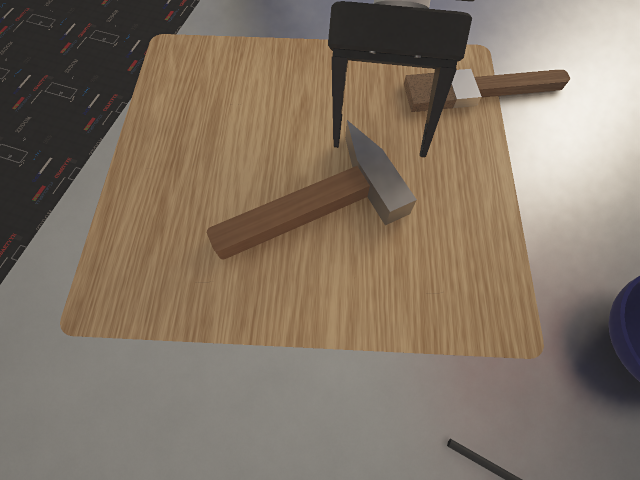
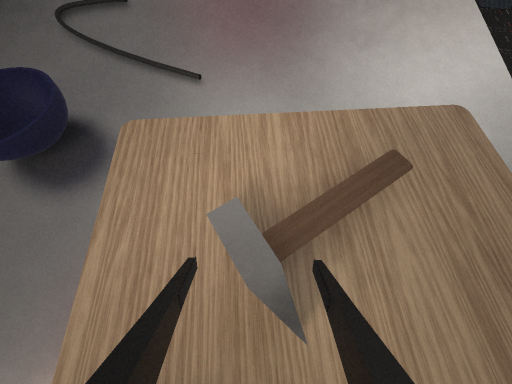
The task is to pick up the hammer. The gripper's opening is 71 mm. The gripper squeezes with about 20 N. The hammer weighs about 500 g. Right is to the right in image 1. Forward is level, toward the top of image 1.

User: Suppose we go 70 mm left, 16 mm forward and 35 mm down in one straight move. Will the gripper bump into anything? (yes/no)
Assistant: yes
